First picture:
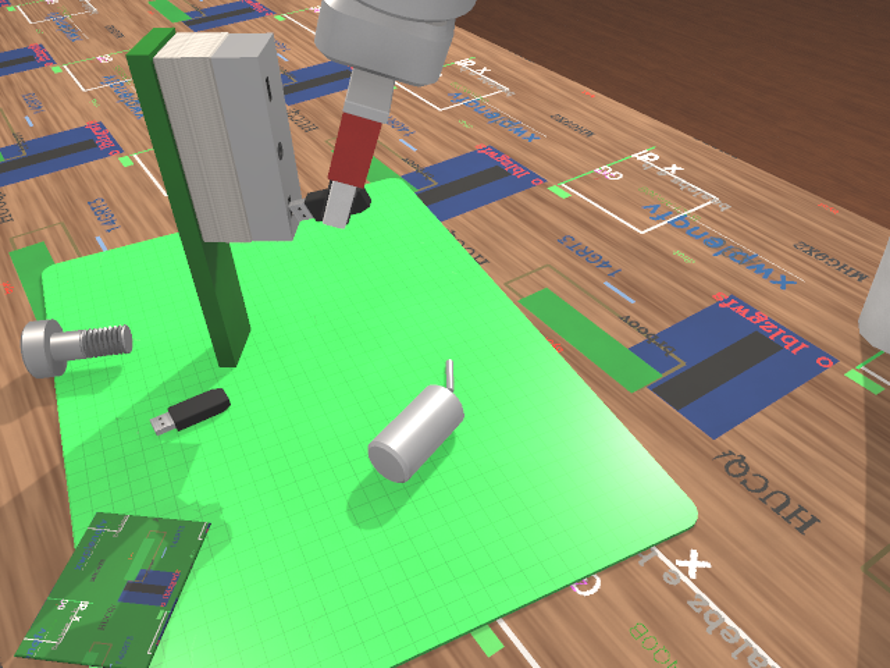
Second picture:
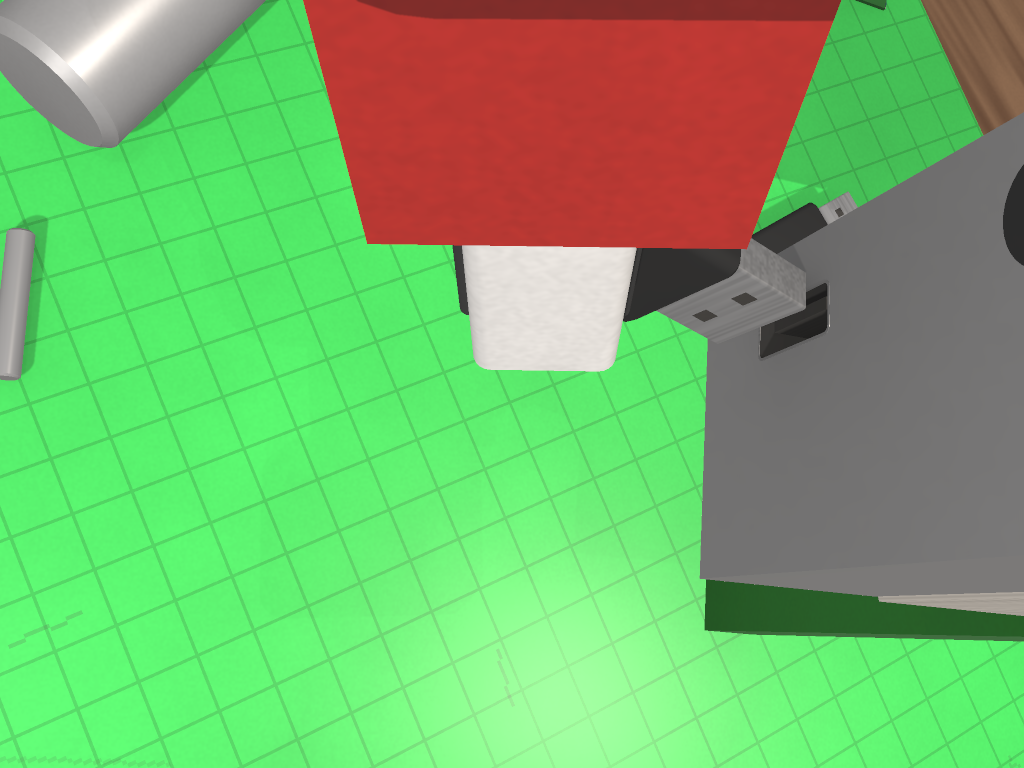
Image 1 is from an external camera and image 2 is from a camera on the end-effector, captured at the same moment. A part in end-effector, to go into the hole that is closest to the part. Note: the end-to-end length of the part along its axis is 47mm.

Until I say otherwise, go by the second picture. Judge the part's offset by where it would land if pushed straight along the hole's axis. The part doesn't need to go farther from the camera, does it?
No, it doesn't.

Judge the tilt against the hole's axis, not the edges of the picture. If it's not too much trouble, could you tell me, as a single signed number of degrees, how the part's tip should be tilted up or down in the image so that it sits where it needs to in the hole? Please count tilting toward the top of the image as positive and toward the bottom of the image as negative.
+14.7°

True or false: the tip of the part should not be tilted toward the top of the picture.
False

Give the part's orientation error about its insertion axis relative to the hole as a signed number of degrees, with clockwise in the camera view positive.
-9.5°

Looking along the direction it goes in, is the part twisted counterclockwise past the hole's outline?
Yes.

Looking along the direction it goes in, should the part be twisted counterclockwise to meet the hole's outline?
No.

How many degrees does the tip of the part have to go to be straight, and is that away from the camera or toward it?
14.1°, toward the camera

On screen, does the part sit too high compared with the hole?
Yes

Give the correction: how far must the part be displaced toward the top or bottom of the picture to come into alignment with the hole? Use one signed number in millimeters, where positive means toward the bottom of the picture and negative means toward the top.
+1 mm
